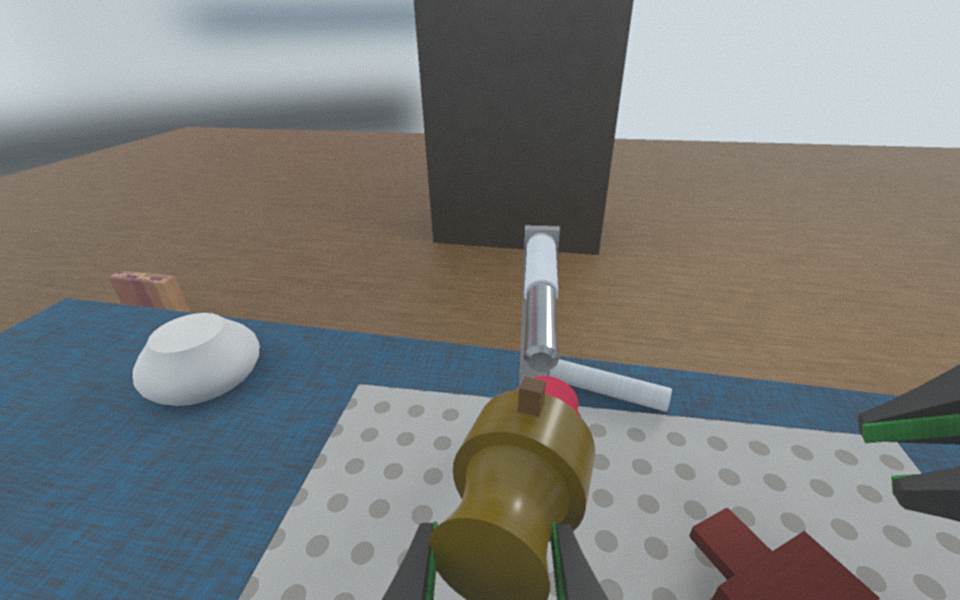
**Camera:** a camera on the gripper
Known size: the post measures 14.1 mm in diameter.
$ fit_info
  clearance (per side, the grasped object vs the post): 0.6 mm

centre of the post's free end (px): (541,362)
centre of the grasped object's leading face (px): (549,400)
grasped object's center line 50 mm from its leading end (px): (508,508)
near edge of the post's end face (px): (540,352)
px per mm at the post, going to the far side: 1.9
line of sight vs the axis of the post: 40°
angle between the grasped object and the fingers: 23°
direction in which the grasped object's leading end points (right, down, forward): [0.34, -0.37, 0.86]
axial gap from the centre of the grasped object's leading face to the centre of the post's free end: 20.2 mm
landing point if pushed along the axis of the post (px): (548,363)
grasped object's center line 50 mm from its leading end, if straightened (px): (551,536)
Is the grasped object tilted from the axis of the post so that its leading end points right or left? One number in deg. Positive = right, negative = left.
+13
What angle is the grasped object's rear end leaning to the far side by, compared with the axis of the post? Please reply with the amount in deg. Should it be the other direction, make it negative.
-10
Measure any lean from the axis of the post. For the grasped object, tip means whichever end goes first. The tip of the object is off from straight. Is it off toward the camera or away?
away
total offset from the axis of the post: 3.0 mm
